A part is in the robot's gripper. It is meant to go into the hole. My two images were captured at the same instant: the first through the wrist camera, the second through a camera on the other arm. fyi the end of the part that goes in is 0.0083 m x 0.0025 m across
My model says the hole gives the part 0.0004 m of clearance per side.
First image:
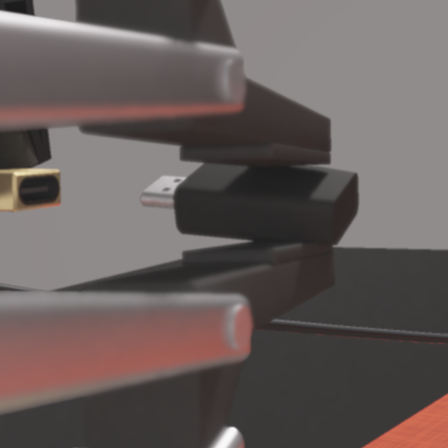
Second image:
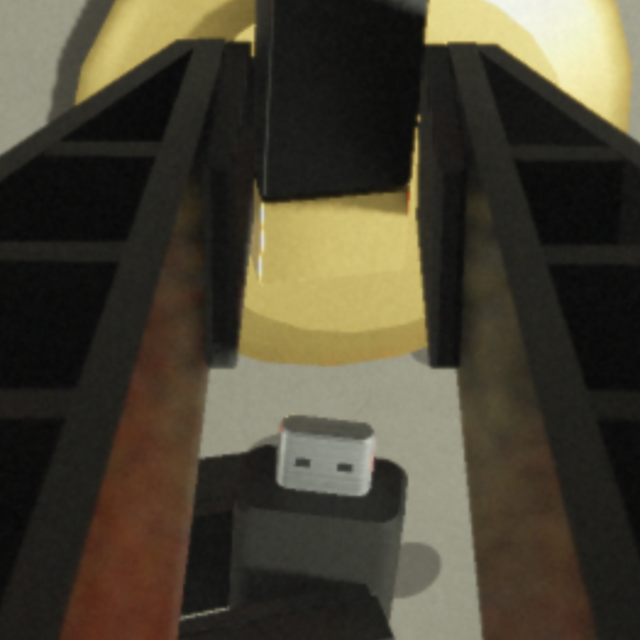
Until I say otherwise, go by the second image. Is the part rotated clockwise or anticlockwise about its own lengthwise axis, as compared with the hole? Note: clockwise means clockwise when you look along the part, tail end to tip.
anticlockwise
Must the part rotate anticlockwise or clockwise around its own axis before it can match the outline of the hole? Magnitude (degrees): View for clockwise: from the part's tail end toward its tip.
clockwise, 19°
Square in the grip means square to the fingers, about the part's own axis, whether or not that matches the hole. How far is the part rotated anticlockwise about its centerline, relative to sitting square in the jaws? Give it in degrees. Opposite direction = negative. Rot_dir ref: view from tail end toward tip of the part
+23
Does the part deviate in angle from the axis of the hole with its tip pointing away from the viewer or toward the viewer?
toward
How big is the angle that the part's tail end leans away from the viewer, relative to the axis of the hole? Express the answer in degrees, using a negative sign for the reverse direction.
+4
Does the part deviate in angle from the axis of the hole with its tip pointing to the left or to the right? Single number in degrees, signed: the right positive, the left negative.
+1
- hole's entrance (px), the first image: [39, 189]
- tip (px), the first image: [152, 190]
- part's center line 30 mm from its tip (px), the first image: [339, 207]
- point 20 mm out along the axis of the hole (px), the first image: [158, 191]
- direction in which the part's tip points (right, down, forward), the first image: [-0.99, -0.08, 0.15]
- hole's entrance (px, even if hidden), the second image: [324, 257]
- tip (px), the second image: [328, 427]
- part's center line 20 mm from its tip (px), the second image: [313, 579]
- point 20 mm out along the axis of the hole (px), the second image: [311, 443]
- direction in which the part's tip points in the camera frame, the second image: [0.09, -0.82, -0.56]
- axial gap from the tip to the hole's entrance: 18.3 mm
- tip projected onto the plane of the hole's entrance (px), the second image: [340, 256]
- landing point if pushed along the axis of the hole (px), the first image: [45, 189]
